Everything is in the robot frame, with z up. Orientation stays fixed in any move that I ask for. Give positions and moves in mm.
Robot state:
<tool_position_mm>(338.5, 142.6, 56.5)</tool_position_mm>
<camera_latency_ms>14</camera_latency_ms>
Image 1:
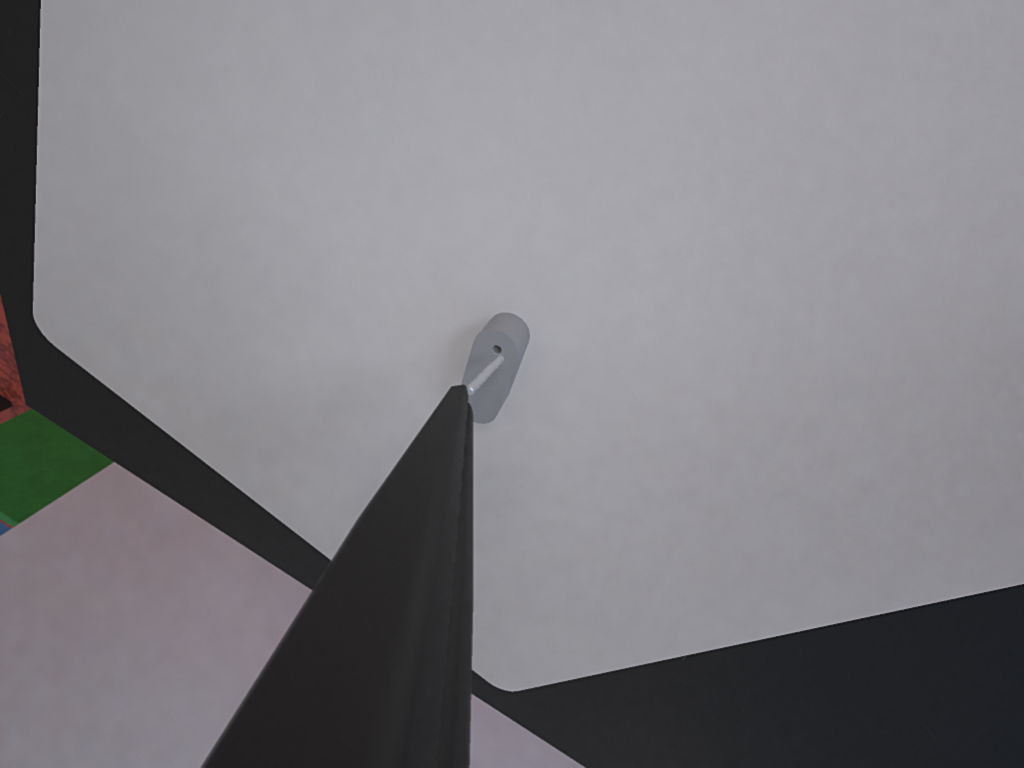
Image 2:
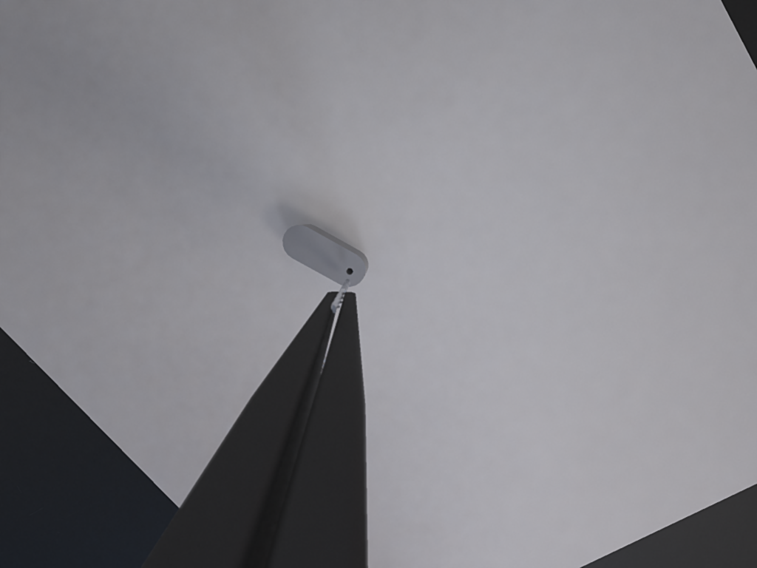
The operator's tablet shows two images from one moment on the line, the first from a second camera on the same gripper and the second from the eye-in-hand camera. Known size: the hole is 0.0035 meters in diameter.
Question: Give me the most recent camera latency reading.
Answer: 14 ms
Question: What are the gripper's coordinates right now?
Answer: (338.5, 142.6, 56.5)
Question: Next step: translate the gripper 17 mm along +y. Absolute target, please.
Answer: (338.5, 159.6, 56.5)
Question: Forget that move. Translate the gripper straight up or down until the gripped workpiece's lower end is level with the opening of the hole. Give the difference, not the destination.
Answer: (0.0, 0.0, -7.6)
